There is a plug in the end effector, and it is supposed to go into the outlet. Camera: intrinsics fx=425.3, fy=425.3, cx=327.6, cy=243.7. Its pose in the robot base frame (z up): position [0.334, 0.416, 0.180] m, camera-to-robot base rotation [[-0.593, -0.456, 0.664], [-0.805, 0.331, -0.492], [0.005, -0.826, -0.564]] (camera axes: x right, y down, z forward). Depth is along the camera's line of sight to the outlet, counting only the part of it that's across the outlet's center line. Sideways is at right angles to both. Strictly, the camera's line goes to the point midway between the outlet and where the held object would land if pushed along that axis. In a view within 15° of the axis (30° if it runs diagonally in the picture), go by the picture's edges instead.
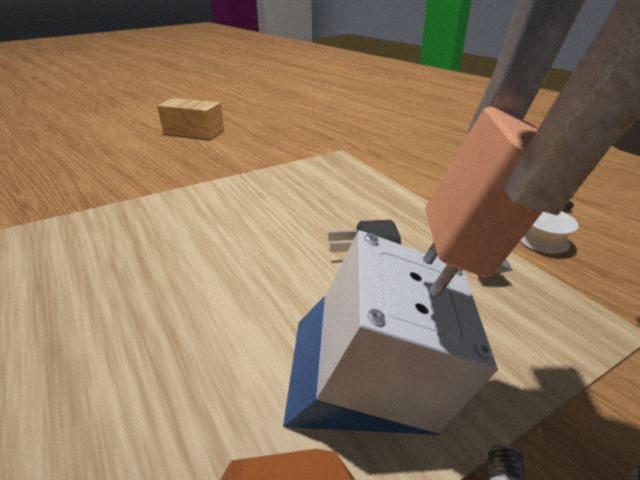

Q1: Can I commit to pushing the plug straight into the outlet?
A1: Yes. It's lined up and straight, so guide it straight in.
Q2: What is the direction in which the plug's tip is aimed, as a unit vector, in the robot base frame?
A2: [0.23, 0.27, -0.94]
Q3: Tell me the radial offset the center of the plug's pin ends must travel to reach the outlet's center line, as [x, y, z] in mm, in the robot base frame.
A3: [0.4, 0.2, 0.2]
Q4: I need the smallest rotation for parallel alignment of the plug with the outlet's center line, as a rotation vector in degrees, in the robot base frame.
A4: [0, 0, 0]
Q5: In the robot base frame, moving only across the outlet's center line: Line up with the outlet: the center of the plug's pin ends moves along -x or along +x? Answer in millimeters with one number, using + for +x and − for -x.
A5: 0.4
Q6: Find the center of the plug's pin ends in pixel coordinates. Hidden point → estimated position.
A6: (430, 276)
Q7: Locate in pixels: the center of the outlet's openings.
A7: (418, 291)
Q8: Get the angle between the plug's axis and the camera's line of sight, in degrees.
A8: 60°
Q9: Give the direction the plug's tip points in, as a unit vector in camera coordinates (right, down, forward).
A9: [-0.36, 0.76, 0.54]
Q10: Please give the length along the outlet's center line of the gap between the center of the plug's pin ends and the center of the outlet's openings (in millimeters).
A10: 8.6 mm
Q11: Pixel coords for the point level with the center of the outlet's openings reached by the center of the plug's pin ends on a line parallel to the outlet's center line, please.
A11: (419, 292)
